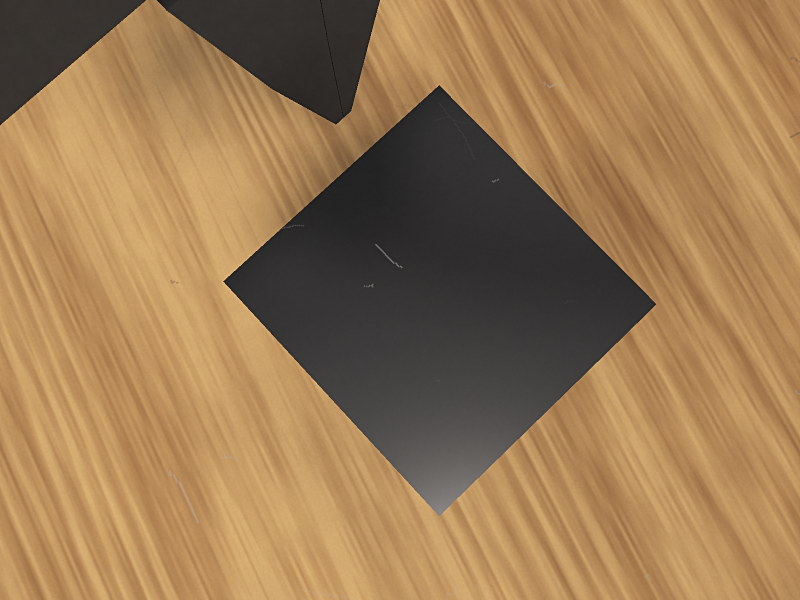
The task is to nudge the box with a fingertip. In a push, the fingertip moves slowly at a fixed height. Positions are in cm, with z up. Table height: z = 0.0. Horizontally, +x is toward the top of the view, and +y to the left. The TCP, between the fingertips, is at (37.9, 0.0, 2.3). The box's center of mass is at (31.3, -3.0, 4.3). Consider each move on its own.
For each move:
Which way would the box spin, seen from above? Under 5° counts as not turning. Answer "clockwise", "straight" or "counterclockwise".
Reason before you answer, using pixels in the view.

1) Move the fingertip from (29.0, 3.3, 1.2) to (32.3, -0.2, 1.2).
Center of mass: (430, 313)
Path: (220, 396) to (335, 289)
Looking along the push, its line passes 2.7 cm left of the center of mass.
Pushing on the left turns it clockwise.
Answer: clockwise

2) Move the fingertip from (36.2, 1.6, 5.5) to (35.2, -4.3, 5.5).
Center of mass: (430, 313)
Path: (249, 117) to (485, 155)
Looking along the push, its line passes 4.1 cm left of the center of mass.
Pushing on the left turns it clockwise.
Answer: clockwise

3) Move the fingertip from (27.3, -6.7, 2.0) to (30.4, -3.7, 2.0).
Center of mass: (430, 313)
Path: (555, 459) to (452, 350)
Looking along the push, its line passes 0.1 cm left of the center of mass.
That leaves almost no lever to turn it.
Answer: straight

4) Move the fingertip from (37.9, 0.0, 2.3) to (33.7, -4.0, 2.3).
Center of mass: (430, 313)
Path: (327, 102) to (460, 239)
Looking along the push, its line passes 2.3 cm left of the center of mass.
Pushing on the left turns it clockwise.
Answer: clockwise
